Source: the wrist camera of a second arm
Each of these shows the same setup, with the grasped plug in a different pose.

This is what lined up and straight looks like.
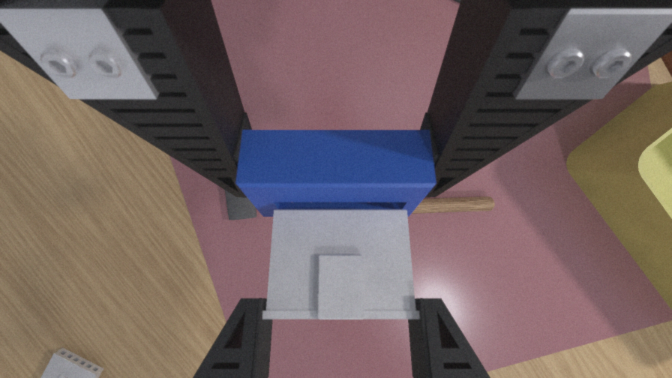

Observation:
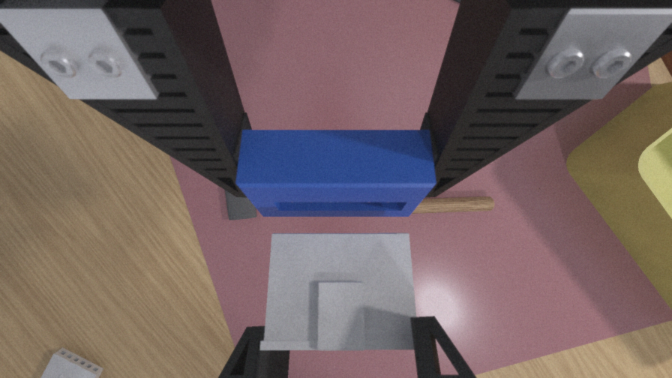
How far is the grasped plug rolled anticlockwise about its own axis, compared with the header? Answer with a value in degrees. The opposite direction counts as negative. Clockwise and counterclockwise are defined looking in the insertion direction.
0.0

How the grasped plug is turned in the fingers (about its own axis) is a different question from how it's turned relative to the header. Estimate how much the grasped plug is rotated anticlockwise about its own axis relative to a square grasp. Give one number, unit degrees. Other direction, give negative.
-19.6

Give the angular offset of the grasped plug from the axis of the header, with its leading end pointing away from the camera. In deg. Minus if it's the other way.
0.0

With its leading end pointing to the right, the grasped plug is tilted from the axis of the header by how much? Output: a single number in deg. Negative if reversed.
-0.2

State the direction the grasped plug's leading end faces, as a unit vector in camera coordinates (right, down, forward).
[0.00, -0.93, 0.36]

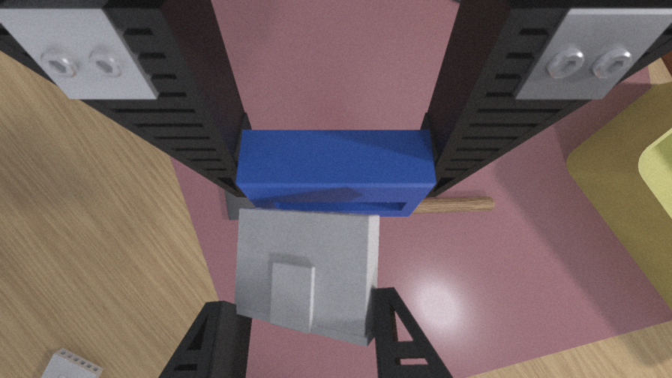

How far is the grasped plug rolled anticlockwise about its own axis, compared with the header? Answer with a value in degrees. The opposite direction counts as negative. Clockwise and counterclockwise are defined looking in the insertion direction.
+24.4

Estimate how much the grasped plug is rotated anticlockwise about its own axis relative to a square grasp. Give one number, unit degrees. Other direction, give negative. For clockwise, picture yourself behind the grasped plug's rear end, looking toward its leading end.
+12.5

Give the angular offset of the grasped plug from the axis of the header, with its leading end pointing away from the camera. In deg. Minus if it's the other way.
-18.8

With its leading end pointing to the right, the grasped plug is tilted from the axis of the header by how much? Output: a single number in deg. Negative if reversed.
+1.7

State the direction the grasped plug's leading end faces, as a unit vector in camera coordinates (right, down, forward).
[0.04, -1.00, 0.04]

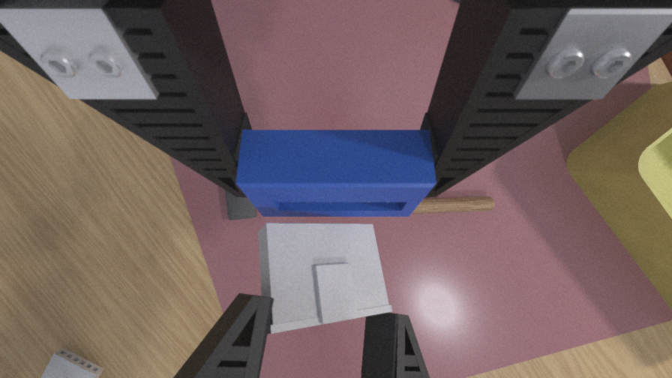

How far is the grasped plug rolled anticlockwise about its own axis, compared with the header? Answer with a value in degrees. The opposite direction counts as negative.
-29.9

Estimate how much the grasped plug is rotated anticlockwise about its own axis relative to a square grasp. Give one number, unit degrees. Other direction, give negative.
+1.0

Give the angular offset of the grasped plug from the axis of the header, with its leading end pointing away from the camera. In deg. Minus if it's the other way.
+1.0

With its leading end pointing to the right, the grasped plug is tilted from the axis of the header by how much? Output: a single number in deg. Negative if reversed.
-8.5

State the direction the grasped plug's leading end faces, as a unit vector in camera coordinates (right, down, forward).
[-0.15, -0.92, 0.37]

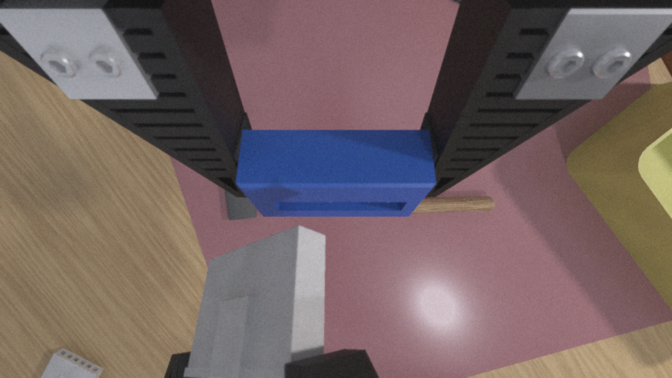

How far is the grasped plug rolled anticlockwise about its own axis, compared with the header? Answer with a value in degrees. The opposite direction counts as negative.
+41.7

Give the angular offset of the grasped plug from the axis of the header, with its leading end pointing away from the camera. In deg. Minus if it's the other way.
+8.3

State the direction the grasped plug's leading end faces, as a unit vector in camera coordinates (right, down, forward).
[0.00, -0.87, 0.49]

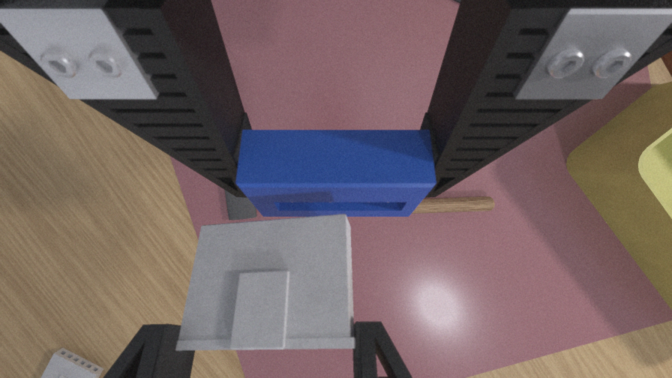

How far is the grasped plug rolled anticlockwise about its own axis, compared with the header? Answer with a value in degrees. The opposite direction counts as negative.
+10.3

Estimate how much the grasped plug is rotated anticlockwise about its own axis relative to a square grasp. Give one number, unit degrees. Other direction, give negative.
+10.3

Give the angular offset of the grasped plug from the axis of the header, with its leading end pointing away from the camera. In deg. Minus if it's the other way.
+6.2

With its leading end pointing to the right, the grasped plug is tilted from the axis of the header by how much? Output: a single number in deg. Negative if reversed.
-0.1

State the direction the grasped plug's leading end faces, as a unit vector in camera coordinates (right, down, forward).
[-0.01, -0.89, 0.46]

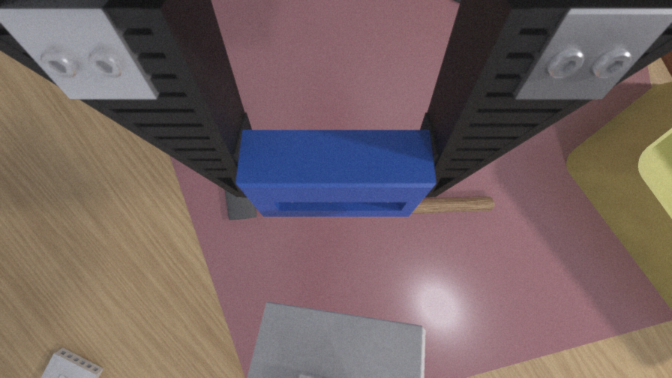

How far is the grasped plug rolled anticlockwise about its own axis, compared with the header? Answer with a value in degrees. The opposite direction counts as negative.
+19.1

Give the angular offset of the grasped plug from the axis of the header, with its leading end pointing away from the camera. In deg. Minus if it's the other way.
+5.4

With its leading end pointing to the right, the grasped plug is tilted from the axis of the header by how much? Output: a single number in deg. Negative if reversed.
+9.4

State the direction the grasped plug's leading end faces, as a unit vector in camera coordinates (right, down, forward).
[0.17, -0.88, 0.44]
